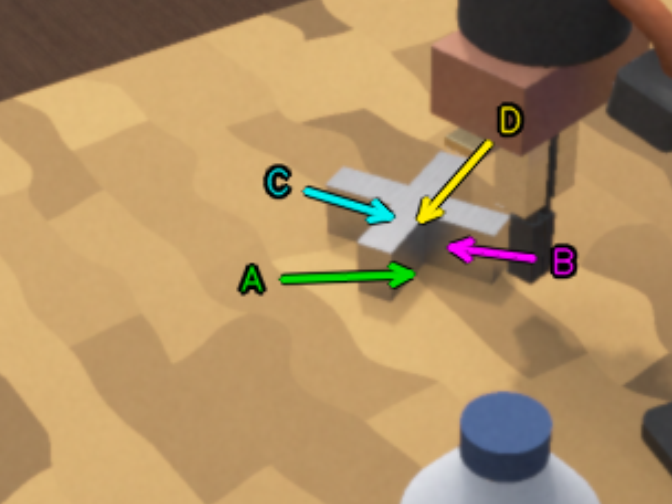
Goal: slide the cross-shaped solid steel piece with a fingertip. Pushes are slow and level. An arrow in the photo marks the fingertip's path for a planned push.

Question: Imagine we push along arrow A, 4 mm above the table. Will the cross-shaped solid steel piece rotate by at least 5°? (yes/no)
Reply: yes

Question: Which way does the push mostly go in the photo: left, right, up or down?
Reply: right
